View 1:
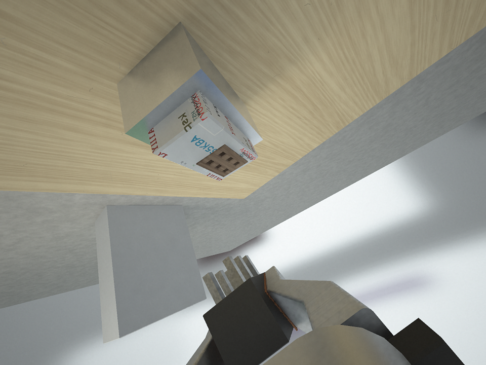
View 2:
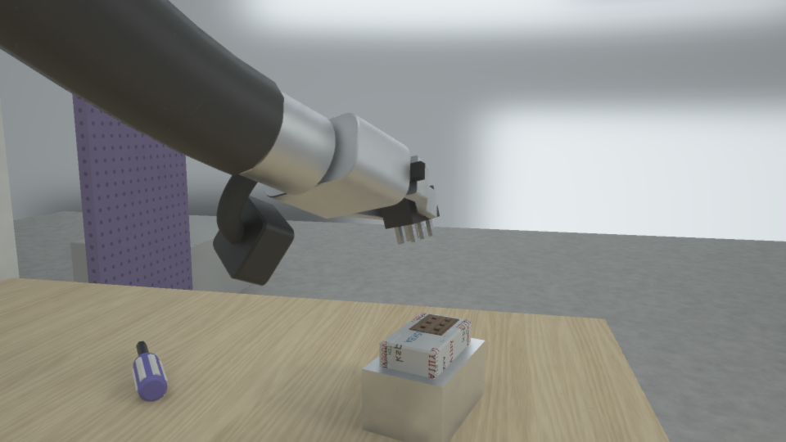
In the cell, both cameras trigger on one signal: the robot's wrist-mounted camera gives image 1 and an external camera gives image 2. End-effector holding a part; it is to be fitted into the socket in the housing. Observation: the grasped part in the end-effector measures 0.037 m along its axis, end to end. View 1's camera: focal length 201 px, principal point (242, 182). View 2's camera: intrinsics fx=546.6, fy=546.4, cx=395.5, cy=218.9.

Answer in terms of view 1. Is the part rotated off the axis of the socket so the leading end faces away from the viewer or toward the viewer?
away

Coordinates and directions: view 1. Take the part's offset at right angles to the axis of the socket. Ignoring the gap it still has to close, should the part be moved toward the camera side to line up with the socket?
No

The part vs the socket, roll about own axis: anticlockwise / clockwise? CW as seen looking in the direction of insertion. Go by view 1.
clockwise

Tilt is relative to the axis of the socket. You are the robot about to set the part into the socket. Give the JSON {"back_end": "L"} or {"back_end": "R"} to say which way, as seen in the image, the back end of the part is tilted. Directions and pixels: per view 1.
{"back_end": "R"}

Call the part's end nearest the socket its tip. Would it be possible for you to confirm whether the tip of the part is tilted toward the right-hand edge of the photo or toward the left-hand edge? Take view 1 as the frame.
It is tilted toward the left-hand edge.

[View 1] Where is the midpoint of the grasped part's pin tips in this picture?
(227, 265)

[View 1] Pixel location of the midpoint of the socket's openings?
(224, 163)

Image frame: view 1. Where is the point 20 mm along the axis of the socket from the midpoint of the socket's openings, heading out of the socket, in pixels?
(232, 183)

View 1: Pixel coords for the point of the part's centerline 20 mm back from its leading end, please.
(249, 303)

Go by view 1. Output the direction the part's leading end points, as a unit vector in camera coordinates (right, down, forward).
[-0.55, -0.70, 0.45]

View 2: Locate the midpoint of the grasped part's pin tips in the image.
(416, 239)

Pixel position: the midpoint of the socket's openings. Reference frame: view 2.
(434, 323)

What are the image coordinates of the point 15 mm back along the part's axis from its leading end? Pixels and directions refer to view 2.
(412, 220)

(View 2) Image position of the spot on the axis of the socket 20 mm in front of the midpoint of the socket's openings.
(435, 300)

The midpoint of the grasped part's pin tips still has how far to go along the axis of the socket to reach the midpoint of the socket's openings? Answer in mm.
78.9 mm

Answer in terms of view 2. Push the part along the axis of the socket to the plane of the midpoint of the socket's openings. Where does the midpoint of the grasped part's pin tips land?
(415, 340)

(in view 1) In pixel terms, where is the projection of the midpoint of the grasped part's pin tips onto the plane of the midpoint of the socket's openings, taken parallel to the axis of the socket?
(189, 145)

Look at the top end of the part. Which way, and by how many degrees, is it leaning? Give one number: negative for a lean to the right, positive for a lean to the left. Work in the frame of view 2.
+13°

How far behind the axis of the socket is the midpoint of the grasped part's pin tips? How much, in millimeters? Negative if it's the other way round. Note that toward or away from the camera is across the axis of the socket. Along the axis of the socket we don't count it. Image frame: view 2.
-39.6

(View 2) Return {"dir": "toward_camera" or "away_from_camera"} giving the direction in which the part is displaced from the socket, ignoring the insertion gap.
{"dir": "toward_camera"}
